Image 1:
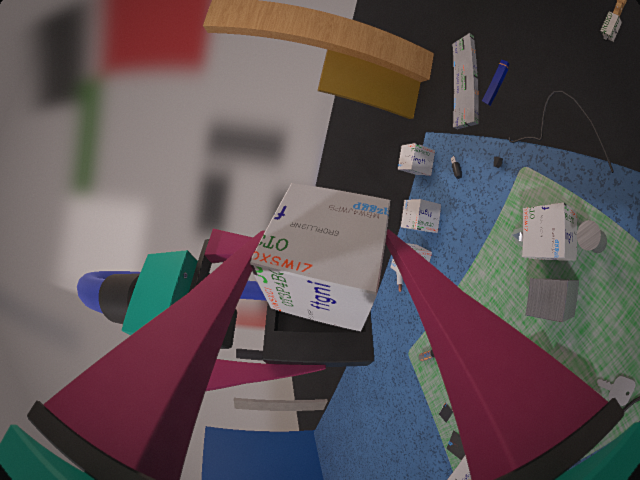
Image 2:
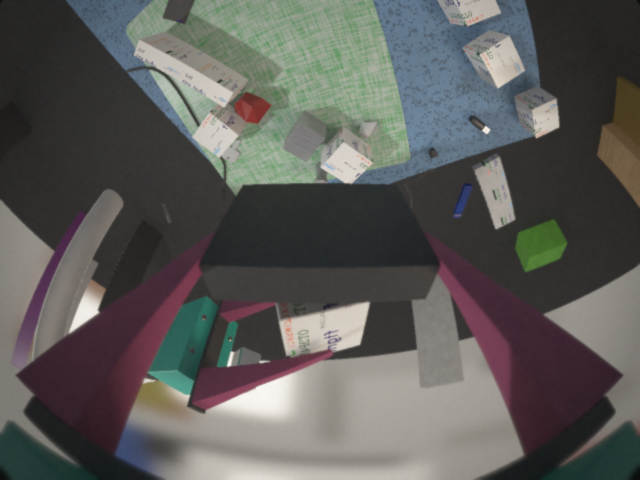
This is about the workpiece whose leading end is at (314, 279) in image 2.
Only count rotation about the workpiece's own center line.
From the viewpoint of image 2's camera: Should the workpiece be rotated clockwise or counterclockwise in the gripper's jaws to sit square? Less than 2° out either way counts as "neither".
Clockwise
